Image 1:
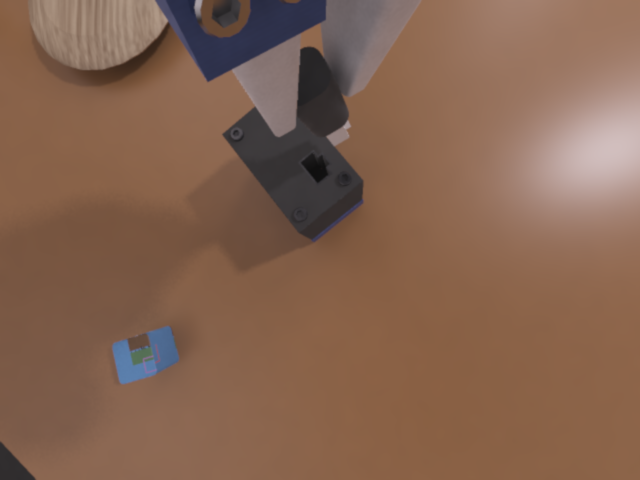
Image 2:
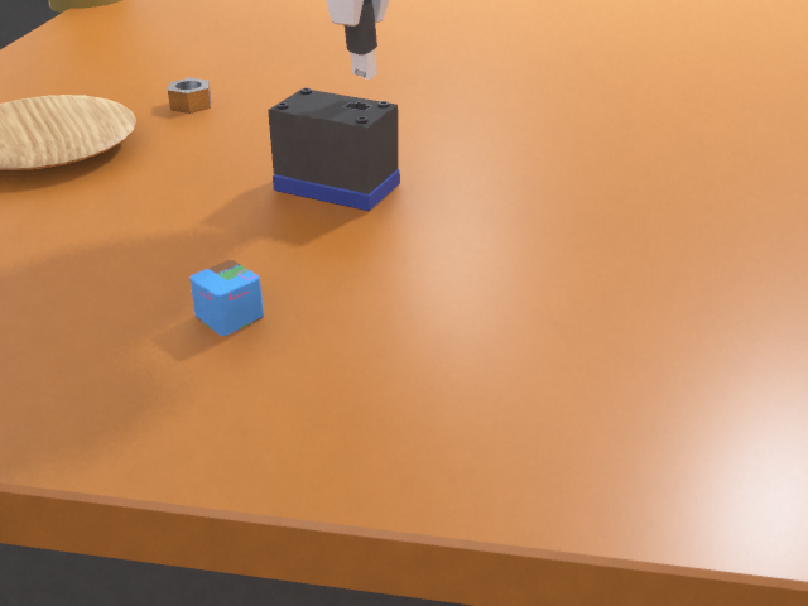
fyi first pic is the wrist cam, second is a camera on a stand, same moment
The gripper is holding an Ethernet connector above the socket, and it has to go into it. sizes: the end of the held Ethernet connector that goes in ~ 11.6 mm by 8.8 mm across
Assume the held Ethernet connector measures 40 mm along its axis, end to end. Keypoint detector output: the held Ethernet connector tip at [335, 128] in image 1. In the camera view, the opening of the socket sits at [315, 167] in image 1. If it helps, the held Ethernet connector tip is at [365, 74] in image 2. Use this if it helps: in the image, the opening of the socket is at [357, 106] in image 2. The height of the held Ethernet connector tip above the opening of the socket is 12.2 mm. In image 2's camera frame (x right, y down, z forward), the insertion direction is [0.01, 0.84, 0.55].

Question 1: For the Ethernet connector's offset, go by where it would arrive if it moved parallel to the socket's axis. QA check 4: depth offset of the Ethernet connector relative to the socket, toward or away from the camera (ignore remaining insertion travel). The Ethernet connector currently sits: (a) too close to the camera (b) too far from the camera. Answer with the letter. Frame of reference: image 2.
b
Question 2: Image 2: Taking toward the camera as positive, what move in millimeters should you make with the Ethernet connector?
14 mm
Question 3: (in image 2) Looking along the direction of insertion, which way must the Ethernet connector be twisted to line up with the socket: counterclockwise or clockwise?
counterclockwise
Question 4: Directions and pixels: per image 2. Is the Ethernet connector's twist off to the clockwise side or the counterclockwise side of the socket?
clockwise
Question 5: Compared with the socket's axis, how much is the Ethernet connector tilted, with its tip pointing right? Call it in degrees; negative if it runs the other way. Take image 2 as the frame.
4
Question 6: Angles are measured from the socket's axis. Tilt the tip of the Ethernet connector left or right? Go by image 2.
Left
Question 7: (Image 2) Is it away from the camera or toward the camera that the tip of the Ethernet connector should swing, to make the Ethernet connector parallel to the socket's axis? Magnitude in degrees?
Toward, 10°
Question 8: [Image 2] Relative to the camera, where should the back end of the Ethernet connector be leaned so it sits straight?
Away from the camera
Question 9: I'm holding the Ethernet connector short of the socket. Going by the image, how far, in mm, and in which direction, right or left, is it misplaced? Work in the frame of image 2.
4 mm, right
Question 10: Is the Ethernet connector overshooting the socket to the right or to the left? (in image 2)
right
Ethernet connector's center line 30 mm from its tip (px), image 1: [313, 94]
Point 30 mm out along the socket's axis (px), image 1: [301, 137]
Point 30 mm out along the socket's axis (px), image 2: [355, 49]
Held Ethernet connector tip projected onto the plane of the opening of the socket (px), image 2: [365, 97]
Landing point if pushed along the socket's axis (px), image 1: [337, 142]
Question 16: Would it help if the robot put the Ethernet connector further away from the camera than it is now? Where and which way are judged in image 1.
No
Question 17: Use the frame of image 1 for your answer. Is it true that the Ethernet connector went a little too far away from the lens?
Yes
